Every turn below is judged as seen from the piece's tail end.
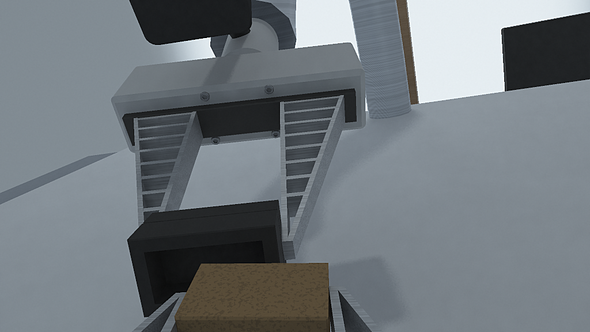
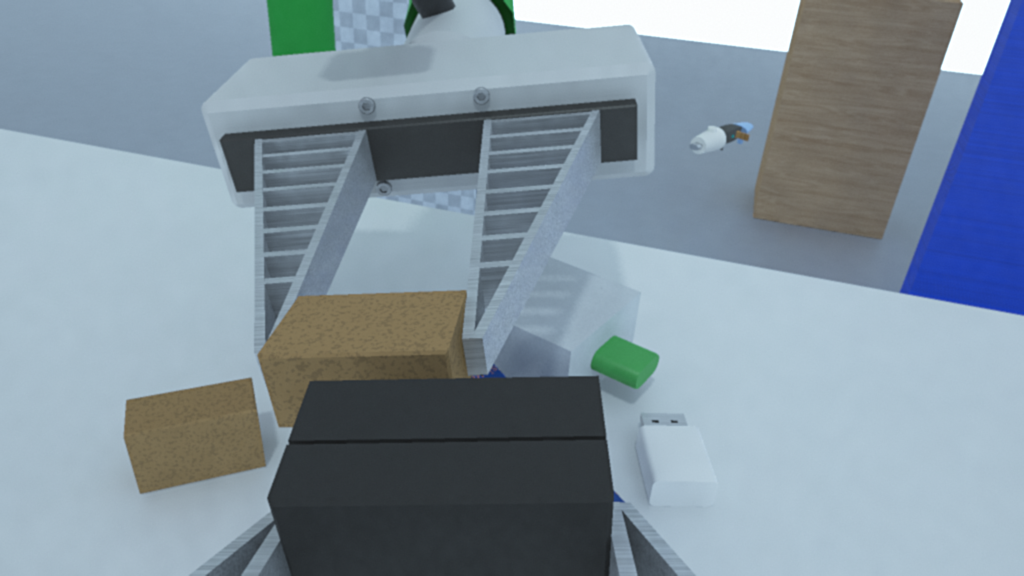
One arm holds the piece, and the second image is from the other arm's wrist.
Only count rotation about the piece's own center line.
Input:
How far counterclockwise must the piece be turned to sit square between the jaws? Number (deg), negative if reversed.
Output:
0
